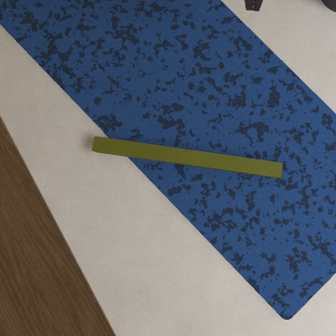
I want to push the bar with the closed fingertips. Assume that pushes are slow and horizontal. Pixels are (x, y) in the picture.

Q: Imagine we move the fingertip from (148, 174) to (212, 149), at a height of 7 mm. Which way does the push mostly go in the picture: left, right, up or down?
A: right

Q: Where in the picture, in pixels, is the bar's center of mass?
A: (188, 157)

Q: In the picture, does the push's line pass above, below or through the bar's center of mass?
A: Through it

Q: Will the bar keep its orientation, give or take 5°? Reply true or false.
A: true
